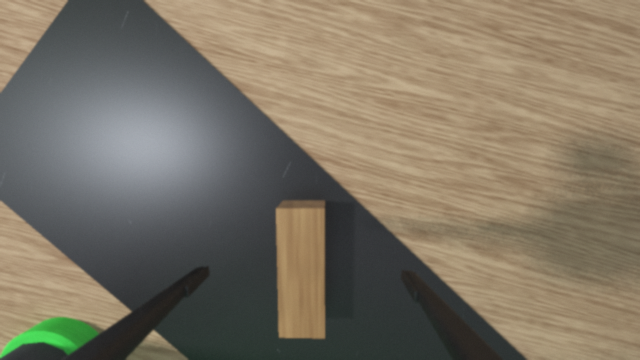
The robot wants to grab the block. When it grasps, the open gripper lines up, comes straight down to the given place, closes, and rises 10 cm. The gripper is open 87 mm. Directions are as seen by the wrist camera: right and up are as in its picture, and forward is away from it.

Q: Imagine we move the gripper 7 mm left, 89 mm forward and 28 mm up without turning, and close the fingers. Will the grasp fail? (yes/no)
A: yes

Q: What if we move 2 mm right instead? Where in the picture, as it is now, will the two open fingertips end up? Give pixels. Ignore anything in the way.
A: (212, 270) and (404, 274)

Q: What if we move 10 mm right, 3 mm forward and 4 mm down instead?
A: (232, 277) and (420, 281)

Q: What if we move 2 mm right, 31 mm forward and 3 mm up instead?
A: (236, 245) and (387, 248)

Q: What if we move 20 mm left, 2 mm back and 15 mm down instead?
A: (163, 304) and (357, 309)

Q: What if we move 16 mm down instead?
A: (209, 305) and (400, 310)

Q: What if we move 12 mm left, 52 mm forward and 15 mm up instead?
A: (225, 220) and (357, 222)

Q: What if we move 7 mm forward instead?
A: (215, 265) and (395, 268)

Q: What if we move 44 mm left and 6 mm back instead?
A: (103, 275) and (302, 279)
